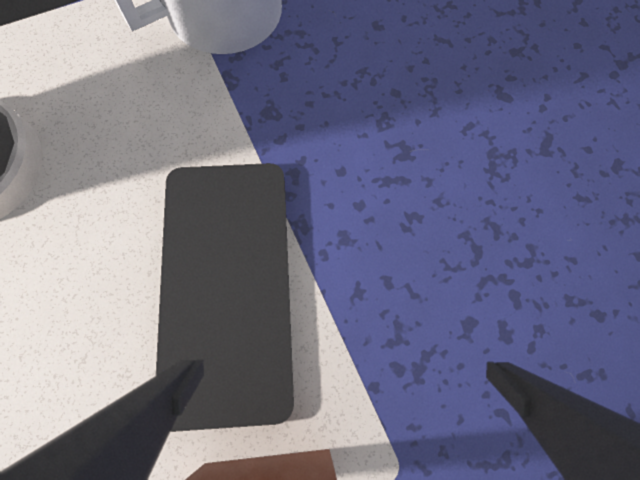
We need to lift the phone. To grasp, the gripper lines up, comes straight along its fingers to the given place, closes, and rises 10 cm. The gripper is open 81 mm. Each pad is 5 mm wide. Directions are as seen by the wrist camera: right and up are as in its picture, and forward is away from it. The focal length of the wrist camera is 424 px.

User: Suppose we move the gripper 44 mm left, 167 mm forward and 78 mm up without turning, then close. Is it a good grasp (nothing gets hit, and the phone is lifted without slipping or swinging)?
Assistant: No.
